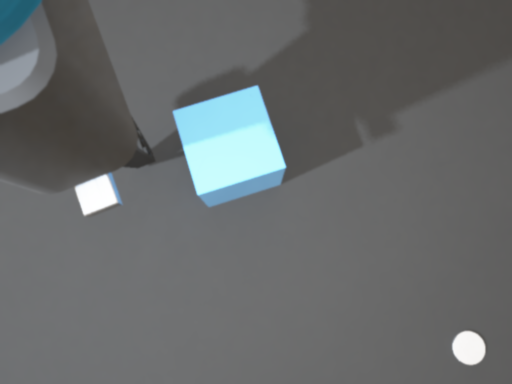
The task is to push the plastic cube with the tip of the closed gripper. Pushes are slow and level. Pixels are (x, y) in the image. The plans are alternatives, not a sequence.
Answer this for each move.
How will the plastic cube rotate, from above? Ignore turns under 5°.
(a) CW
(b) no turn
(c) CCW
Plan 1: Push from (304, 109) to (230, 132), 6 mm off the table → c
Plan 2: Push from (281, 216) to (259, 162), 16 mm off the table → c
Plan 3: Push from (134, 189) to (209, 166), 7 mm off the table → b
